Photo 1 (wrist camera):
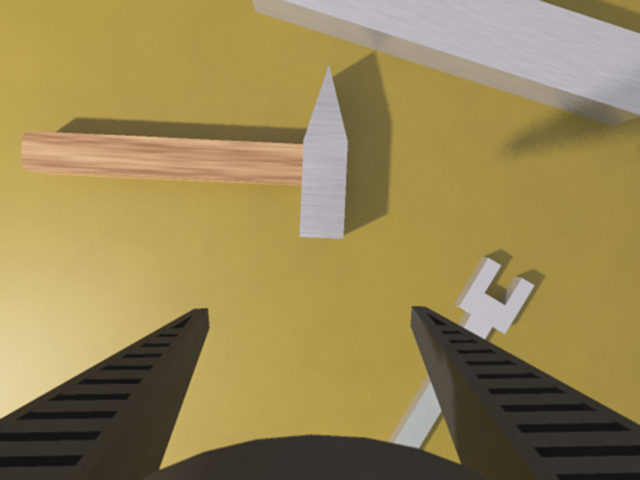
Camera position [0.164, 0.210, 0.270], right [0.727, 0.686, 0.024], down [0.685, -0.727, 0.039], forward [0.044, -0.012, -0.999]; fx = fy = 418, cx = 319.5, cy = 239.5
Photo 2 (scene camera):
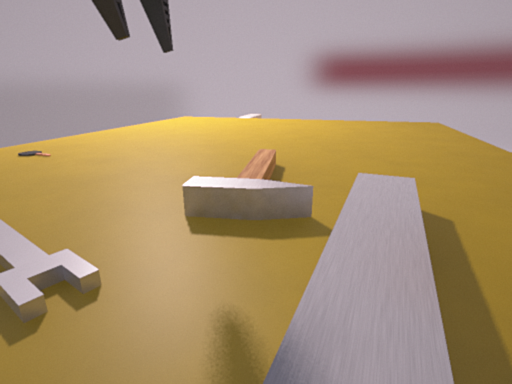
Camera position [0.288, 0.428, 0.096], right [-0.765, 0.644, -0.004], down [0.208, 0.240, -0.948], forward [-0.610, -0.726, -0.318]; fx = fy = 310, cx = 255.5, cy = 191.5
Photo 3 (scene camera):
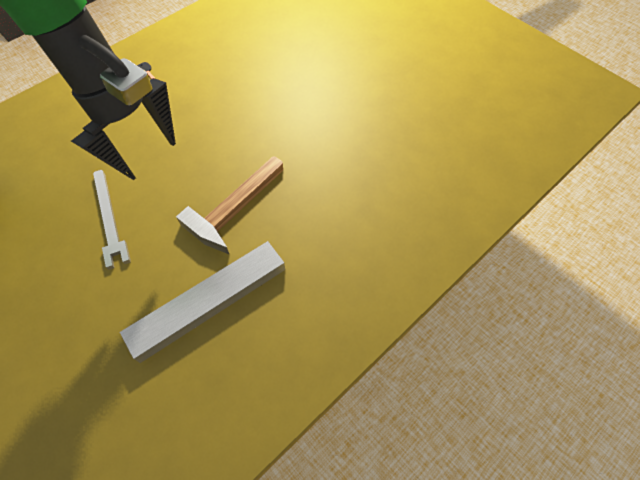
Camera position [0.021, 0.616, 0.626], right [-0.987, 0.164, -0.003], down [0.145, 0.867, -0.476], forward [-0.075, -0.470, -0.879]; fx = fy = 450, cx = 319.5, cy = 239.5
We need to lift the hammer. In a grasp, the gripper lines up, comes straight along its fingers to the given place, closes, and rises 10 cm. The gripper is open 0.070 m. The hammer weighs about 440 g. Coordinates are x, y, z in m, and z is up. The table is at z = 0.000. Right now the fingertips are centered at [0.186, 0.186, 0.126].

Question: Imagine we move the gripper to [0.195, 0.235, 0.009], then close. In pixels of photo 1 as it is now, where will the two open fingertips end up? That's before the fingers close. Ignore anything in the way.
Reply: [317, 228] and [428, 227]

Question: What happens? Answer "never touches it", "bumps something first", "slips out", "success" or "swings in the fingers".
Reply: bumps something first
